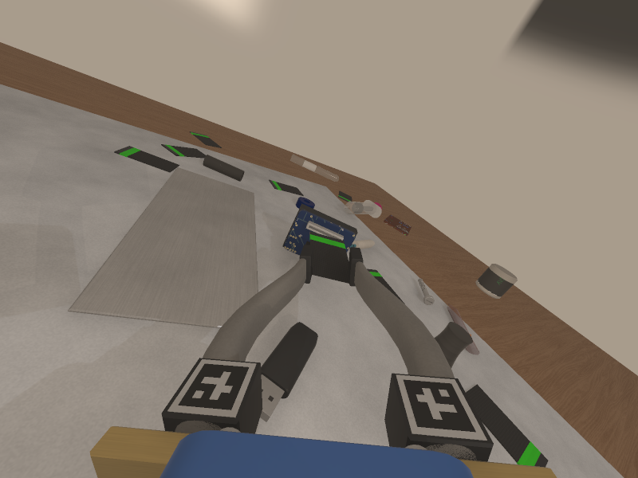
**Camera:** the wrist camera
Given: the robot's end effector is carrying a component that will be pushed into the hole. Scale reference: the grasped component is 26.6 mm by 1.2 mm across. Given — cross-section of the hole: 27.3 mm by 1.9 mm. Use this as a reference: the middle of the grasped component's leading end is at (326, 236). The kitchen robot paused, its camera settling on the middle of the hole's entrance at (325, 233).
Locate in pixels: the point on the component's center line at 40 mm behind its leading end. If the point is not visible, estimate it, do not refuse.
(332, 272)
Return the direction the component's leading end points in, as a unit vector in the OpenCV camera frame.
[-0.06, -0.55, 0.83]
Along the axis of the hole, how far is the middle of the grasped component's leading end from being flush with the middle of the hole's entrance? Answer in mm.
13.3 mm
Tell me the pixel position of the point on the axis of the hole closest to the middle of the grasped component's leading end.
(324, 241)
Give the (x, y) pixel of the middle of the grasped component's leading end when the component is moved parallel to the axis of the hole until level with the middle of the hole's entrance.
(327, 229)
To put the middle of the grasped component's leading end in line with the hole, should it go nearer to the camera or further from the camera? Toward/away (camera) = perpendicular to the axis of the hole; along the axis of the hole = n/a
further
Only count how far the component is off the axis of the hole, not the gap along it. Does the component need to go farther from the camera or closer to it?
Farther from the camera, by 3.6 mm.
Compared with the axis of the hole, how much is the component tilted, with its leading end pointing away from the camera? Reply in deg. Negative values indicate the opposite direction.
-8
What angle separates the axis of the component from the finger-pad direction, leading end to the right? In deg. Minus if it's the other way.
-8
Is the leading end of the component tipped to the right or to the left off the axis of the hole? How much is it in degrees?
left, 6°
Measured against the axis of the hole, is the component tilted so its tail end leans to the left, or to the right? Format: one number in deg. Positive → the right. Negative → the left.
6
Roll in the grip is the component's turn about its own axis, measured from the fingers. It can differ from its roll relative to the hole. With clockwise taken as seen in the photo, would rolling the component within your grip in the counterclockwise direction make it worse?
No
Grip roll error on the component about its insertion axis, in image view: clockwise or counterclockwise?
clockwise
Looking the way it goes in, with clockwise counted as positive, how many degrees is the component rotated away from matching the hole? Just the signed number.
-5
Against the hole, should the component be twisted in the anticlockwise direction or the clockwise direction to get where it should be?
clockwise
